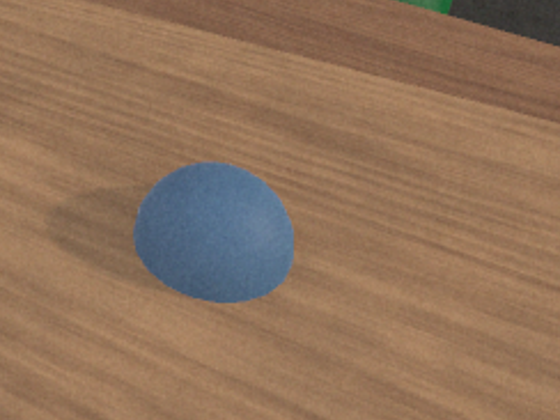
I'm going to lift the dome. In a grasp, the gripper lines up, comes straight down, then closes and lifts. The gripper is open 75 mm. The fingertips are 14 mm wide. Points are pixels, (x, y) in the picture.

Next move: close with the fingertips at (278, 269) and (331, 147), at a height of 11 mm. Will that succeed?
No.
